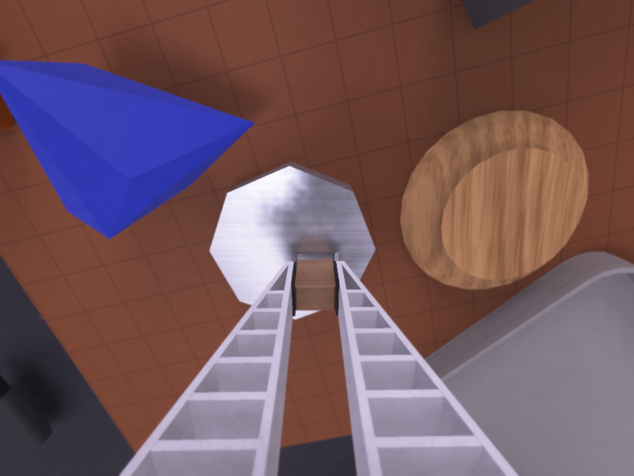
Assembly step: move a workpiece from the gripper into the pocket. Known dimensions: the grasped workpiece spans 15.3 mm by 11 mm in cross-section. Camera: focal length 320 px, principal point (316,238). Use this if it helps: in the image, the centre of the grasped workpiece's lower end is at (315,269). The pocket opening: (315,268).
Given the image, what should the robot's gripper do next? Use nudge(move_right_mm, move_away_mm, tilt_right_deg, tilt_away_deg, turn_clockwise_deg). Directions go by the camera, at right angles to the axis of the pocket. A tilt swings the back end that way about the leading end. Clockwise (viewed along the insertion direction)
nudge(0.0, 0.0, 0, 0, 0)

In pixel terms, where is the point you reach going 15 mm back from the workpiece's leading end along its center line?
(315,287)

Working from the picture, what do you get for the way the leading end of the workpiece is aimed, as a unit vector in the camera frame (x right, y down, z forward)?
[-0.01, -0.37, 0.93]

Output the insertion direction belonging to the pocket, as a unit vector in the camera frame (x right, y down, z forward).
[-0.01, -0.37, 0.93]

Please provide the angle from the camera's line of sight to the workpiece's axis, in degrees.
28

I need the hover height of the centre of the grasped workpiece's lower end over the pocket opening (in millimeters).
1.2

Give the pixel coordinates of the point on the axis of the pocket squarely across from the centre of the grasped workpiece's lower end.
(315,269)

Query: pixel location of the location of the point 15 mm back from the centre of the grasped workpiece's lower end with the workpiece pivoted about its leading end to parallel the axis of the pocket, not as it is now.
(315,287)

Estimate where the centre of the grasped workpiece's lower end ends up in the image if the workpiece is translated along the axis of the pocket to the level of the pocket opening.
(315,268)
